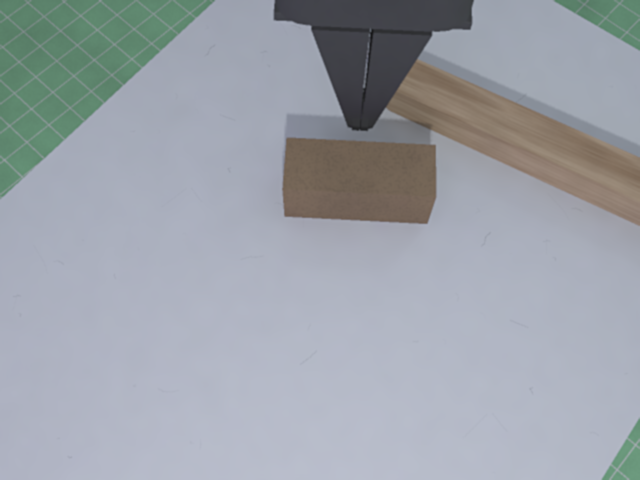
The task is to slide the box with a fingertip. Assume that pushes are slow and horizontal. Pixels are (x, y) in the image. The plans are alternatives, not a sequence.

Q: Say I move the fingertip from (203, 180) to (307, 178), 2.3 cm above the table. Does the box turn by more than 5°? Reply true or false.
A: false

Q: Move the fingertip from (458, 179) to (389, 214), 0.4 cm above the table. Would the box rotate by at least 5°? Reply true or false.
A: true

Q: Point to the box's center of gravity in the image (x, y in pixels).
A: (358, 181)

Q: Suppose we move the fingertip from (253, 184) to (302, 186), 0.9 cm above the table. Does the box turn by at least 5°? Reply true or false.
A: false

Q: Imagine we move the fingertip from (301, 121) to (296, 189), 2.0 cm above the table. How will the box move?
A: It slides, and turns counterclockwise by about 30° (seen from above).

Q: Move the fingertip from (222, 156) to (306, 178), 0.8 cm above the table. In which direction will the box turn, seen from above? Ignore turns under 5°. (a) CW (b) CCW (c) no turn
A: c
